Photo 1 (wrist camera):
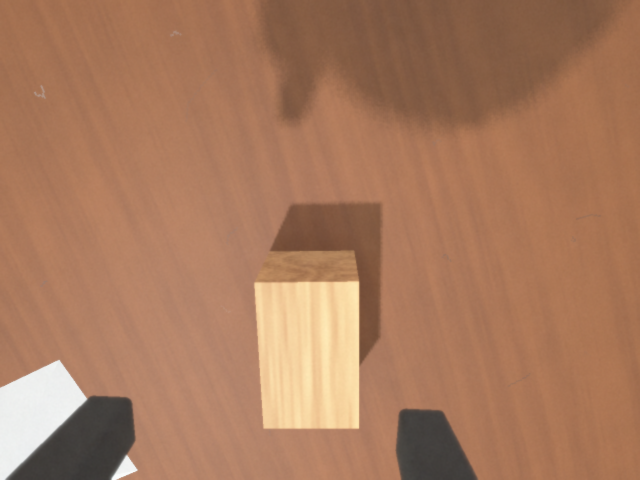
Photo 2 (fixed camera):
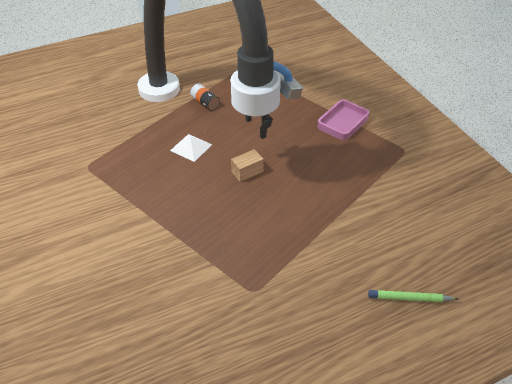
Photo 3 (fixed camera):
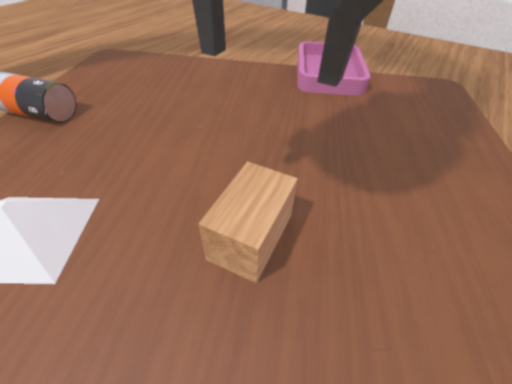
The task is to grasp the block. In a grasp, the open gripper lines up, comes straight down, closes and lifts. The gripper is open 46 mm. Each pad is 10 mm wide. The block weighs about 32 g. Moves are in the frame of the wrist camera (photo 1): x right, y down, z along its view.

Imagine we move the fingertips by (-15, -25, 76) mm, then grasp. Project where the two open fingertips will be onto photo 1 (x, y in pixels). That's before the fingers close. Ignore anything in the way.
(183, 259) and (316, 264)

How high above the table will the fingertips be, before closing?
13 mm

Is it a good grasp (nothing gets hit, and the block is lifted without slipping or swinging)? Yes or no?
No
